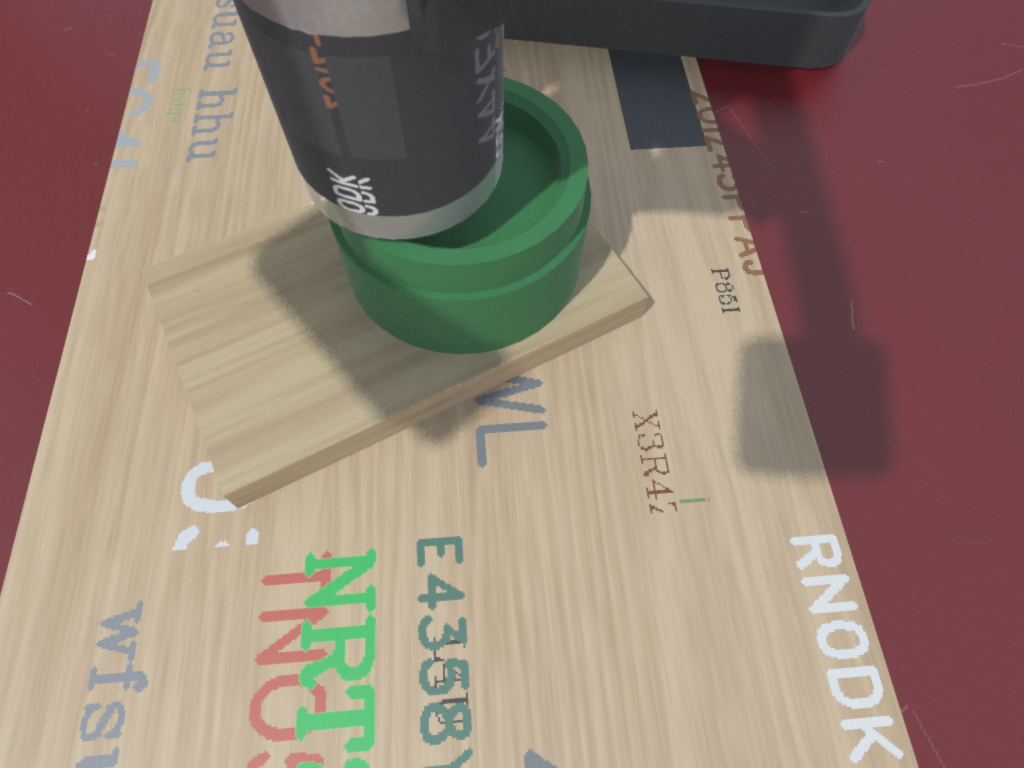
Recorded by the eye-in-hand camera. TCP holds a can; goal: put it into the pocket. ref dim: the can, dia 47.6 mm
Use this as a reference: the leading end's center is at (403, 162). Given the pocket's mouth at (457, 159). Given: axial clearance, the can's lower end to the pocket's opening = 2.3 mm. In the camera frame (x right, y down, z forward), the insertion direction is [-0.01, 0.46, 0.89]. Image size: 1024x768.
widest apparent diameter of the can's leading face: 183 px
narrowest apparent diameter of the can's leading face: 140 px
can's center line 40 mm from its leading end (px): (375, 8)
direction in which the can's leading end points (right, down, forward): [-0.01, 0.41, 0.91]
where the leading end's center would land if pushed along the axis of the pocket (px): (404, 169)
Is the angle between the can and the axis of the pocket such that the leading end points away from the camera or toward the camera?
away
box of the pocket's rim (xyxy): [351, 87, 561, 242]
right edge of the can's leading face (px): (493, 153)
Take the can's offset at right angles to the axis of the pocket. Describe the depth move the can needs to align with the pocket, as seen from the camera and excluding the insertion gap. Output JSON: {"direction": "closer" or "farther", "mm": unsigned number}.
{"direction": "farther", "mm": 1.7}
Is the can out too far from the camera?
No
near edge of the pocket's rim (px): (469, 241)
